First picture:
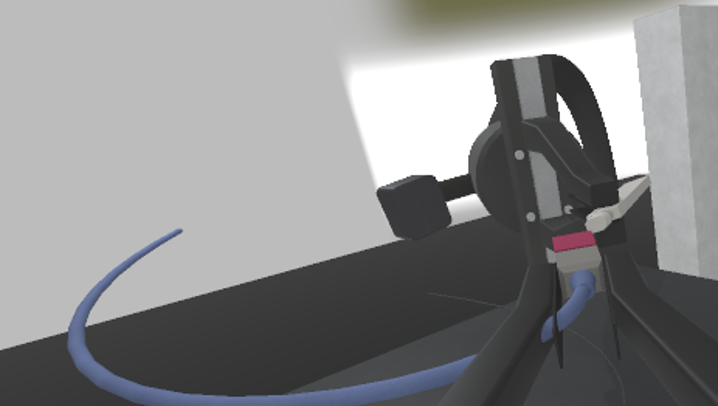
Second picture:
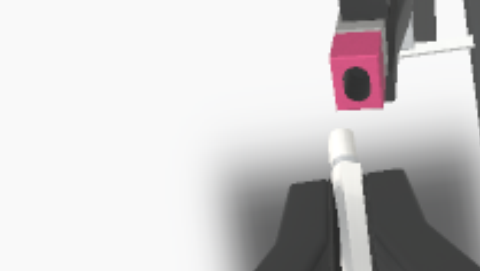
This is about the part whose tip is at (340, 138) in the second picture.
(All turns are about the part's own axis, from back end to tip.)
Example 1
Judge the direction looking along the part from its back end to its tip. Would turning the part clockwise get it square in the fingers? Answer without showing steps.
No
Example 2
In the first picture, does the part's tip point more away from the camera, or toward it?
Toward
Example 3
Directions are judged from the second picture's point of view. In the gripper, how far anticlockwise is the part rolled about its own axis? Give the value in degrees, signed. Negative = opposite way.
-14
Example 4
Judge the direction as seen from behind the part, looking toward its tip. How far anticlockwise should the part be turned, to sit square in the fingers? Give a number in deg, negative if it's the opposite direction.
14
